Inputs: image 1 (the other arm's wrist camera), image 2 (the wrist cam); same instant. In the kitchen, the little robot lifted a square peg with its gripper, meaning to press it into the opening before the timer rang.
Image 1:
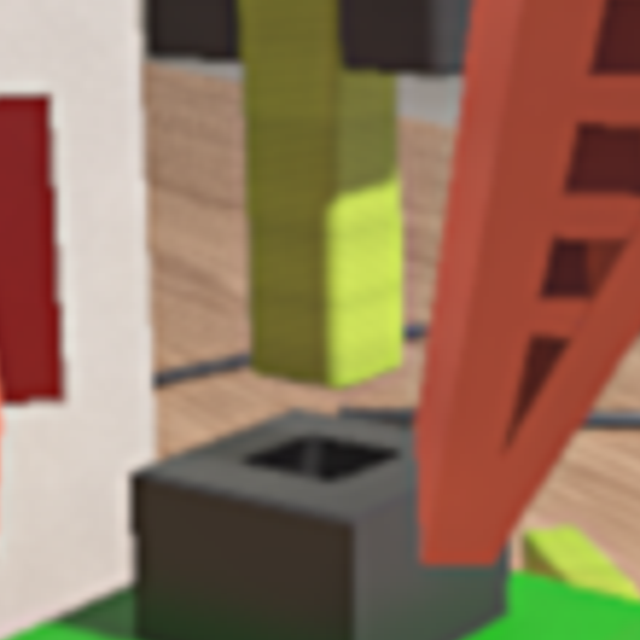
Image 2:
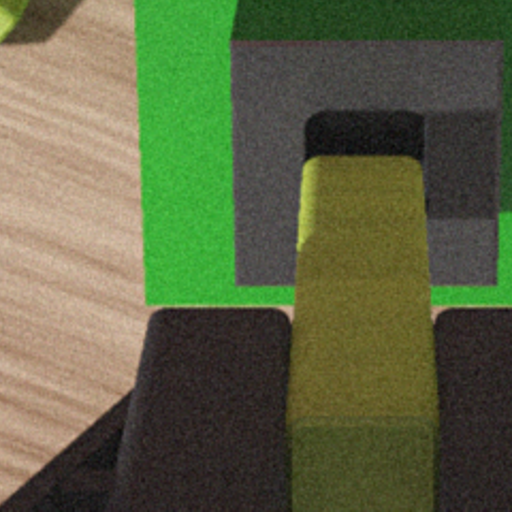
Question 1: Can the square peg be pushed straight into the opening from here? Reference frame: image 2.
Yes. It's lined up and straight, so push it straight in.
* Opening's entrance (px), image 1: (321, 457)
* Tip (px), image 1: (326, 371)
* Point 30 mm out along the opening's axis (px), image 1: (313, 32)
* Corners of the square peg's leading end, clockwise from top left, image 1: (251, 375), (314, 353), (399, 367), (337, 391)
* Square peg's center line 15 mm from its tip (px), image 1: (322, 159)
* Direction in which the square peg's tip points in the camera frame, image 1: [0.03, 0.94, 0.35]
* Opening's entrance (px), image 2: (366, 168)
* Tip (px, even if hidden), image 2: (362, 208)
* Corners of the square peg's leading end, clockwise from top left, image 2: (308, 159), (416, 159), (415, 257), (309, 257)
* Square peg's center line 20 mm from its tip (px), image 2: (362, 352)
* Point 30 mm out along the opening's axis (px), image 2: (367, 380)
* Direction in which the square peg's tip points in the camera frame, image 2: [0.00, -0.30, 0.95]
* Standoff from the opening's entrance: 6.2 mm
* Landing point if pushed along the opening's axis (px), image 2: (362, 171)
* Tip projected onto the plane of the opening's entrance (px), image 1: (327, 457)
